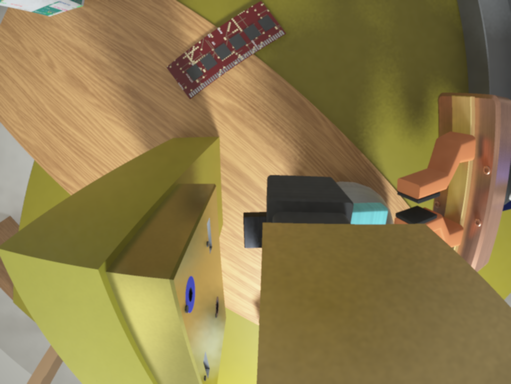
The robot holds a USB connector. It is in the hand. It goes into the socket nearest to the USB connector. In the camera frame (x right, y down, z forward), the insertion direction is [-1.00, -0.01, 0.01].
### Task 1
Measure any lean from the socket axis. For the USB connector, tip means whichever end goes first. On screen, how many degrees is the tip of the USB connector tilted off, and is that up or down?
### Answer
2.5°, down
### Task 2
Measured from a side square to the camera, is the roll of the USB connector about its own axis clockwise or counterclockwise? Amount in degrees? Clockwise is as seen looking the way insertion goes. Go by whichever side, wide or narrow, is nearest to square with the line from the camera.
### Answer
Counterclockwise, 27.4 deg
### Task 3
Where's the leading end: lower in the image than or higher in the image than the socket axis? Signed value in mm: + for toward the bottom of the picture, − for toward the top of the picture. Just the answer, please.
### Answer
-2.2
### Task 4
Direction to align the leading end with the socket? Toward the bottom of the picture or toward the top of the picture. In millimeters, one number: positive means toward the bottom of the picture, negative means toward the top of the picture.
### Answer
2.2
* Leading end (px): (243, 230)
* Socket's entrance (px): (209, 236)
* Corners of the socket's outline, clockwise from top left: (209, 217), (212, 247), (209, 254), (207, 223)
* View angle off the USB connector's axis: 88.8 deg
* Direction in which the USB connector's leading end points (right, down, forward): [-1.00, 0.03, -0.03]
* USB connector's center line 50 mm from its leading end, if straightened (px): (379, 229)
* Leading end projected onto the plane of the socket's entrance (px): (209, 229)
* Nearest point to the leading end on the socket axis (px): (243, 237)
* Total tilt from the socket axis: 3.2 deg
